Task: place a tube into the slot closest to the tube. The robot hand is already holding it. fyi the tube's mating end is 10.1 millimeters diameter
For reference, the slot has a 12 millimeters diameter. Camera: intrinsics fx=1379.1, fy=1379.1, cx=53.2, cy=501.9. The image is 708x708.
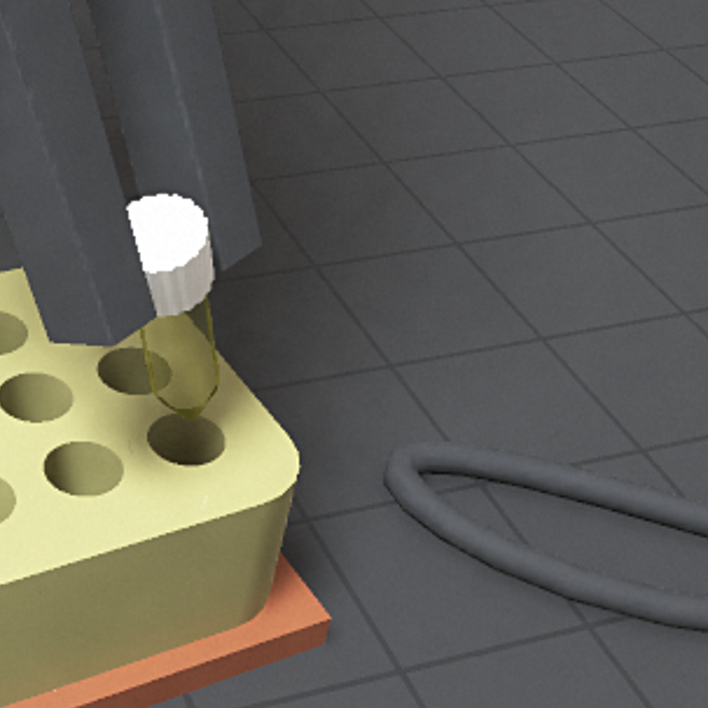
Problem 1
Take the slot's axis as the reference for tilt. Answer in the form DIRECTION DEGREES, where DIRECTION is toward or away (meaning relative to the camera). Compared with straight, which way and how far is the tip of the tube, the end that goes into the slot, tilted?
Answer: away 18
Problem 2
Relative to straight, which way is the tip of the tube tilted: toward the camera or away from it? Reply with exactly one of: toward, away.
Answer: away
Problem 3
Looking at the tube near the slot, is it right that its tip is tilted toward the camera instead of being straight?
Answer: No
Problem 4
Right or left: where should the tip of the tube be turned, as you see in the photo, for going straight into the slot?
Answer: left
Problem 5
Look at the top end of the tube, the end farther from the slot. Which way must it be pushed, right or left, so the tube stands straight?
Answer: Right
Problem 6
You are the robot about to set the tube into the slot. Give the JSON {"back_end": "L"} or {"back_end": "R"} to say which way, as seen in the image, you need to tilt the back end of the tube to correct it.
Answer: {"back_end": "R"}
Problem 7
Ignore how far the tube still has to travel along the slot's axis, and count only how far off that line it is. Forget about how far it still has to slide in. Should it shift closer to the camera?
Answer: Yes
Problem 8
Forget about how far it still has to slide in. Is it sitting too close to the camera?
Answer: No
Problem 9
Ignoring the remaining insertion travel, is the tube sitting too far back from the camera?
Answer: Yes.
